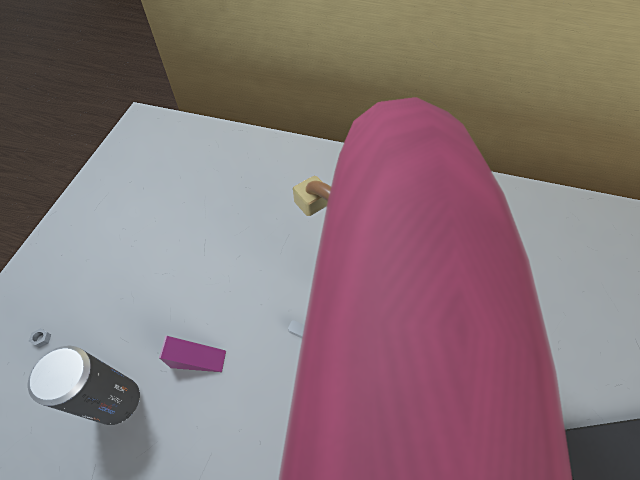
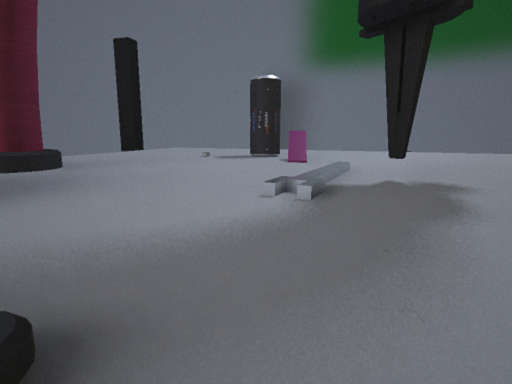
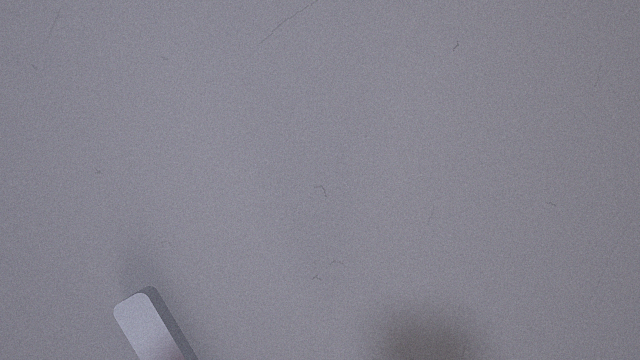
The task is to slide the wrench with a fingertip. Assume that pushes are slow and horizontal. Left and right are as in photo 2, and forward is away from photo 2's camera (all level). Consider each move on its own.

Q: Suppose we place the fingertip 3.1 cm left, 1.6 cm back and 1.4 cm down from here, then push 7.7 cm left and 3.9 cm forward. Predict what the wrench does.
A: It slides, and turns counterclockwise by about 40° (seen from above).

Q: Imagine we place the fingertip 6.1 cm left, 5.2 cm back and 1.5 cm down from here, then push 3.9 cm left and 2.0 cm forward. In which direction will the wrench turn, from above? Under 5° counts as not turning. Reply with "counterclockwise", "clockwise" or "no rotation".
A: clockwise

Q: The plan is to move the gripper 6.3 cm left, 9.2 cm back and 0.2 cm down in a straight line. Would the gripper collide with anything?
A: No.

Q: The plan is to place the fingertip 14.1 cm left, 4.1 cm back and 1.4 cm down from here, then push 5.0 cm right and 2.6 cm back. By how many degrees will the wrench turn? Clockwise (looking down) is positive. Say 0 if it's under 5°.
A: -15

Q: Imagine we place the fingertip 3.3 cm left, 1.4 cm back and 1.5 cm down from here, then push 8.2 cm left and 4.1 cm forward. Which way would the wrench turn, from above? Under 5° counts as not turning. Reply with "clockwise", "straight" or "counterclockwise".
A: counterclockwise

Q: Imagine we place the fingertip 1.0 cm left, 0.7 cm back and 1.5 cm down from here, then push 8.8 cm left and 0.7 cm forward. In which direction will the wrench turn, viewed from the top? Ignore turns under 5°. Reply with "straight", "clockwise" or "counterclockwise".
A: counterclockwise

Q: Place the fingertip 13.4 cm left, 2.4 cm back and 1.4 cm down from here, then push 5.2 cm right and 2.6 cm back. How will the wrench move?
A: It slides, and turns counterclockwise by about 15° (seen from above).

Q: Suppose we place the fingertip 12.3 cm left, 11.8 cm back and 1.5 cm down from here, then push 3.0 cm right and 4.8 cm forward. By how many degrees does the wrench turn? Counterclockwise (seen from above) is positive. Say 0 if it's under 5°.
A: 0

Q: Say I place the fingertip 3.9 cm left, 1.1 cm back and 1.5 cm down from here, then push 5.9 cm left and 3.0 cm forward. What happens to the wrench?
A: It slides, and turns counterclockwise by about 35° (seen from above).

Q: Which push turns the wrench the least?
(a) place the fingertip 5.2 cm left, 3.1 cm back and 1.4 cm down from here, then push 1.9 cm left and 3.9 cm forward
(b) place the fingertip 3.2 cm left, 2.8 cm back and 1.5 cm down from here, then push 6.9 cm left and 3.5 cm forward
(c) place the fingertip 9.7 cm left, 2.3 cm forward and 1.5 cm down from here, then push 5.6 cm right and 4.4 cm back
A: (a)
